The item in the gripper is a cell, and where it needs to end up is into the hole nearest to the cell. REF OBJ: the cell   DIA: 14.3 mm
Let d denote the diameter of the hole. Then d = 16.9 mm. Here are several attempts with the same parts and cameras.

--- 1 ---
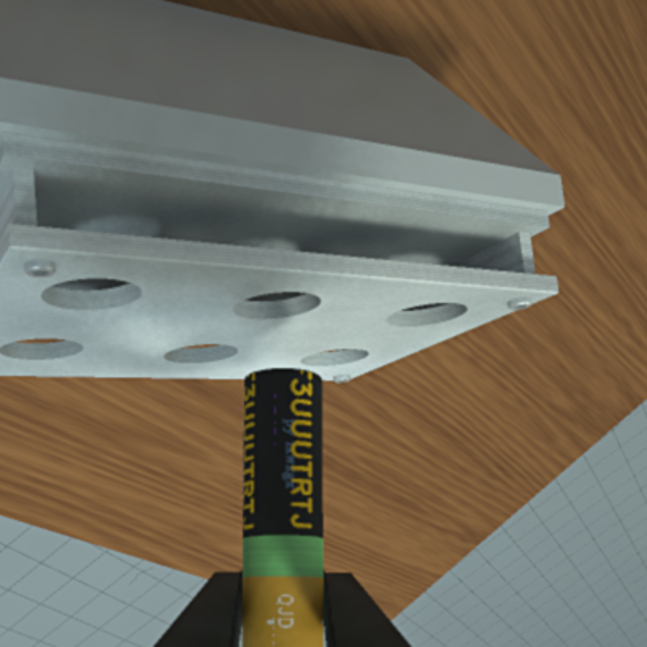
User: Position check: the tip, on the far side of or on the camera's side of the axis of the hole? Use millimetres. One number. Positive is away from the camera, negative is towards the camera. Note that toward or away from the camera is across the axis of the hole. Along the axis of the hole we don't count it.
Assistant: -3.5

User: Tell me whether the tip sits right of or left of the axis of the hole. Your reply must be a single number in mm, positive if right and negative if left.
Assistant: -0.2

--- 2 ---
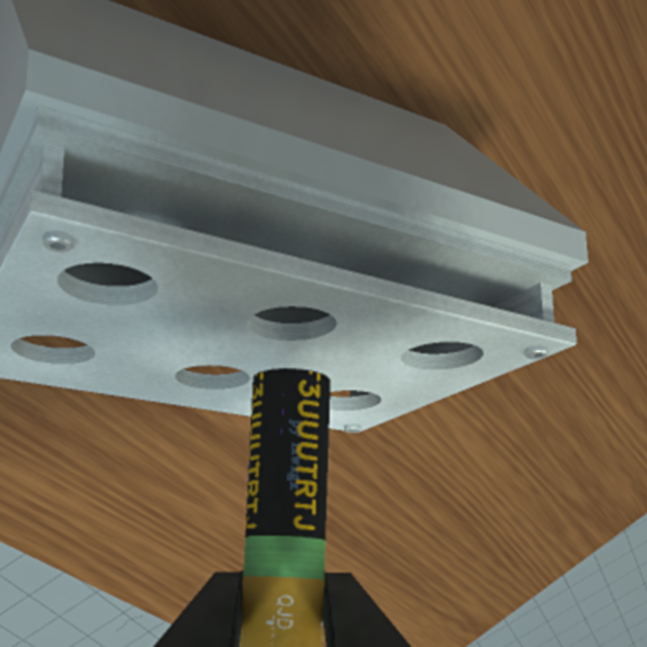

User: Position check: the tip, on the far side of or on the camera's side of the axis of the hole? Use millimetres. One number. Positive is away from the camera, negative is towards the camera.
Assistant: -2.4

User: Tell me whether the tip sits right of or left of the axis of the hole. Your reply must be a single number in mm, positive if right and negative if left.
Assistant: 0.0

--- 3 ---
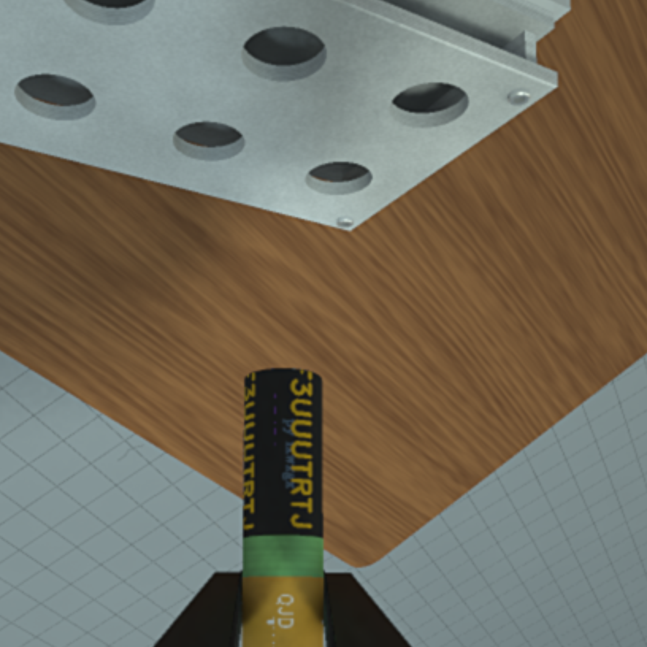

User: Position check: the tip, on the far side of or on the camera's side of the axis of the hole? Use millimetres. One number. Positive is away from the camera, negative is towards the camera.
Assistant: 0.0

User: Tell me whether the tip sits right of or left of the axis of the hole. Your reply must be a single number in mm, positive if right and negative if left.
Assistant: 0.0

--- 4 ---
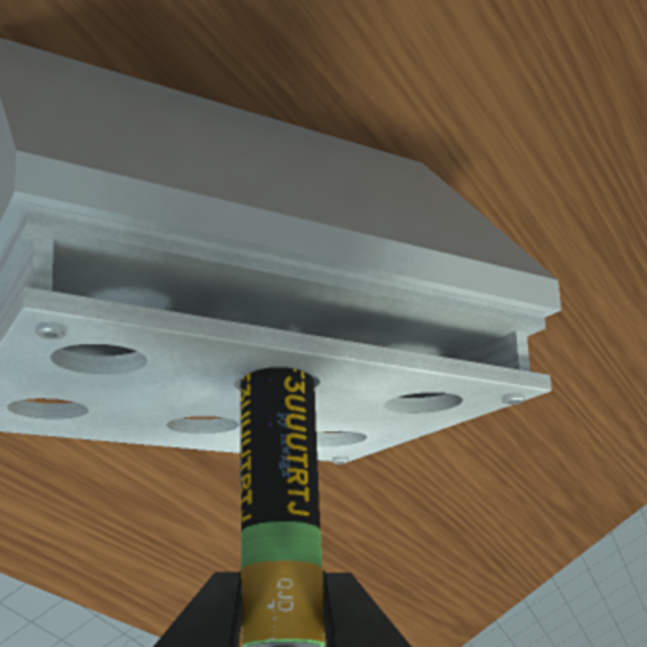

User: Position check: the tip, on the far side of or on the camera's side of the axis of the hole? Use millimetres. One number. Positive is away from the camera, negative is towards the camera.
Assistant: -4.6

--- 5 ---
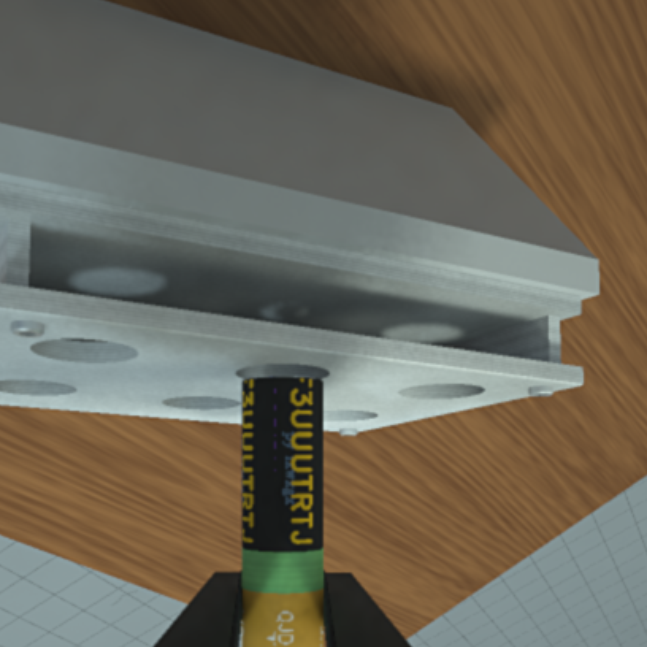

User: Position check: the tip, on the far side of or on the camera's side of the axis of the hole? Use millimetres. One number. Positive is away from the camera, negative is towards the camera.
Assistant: -2.1

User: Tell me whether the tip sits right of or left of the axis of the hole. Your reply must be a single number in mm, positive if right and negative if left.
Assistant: 0.0

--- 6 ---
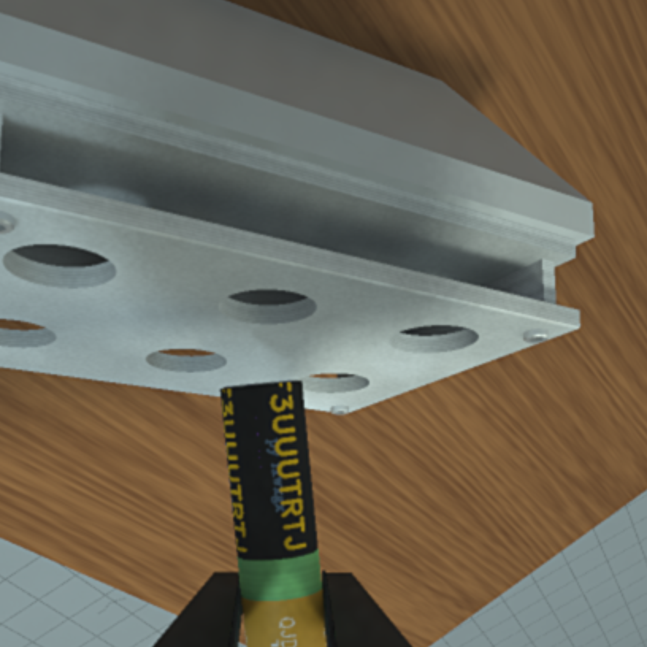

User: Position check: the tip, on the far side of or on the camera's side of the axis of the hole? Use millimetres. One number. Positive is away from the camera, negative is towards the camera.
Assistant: 2.9

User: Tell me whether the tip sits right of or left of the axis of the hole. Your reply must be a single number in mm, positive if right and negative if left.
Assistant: -1.1

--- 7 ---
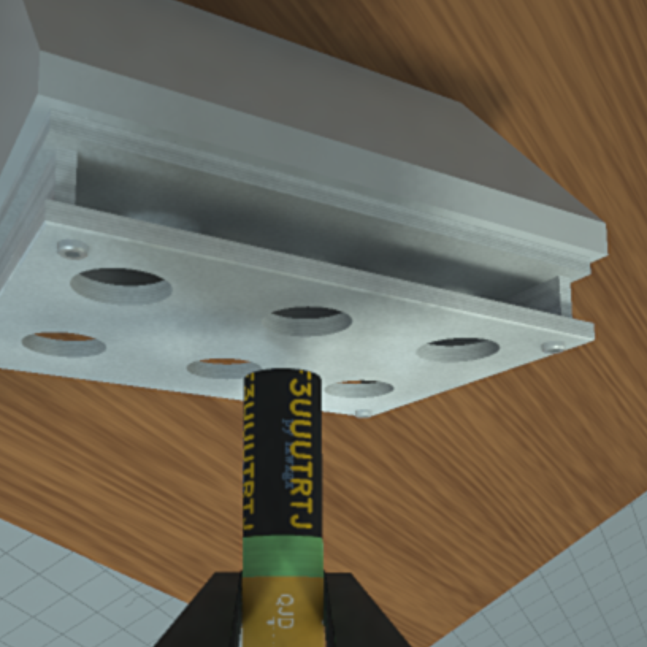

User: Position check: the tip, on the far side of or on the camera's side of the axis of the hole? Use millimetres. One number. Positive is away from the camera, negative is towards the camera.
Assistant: -0.5

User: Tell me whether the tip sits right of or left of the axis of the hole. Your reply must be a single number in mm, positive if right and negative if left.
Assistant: -4.5

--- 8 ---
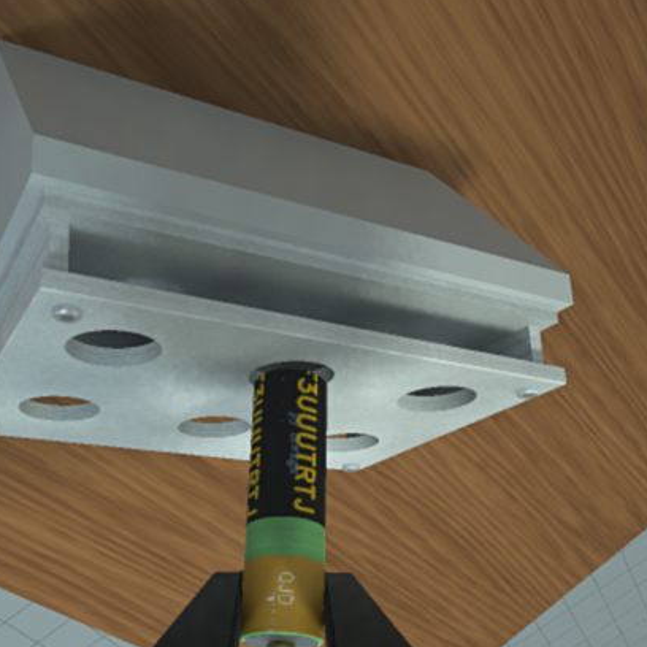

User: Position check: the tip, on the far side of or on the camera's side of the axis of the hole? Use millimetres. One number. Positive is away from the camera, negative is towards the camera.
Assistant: -0.7

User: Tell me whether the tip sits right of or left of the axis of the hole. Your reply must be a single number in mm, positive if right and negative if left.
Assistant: -0.1
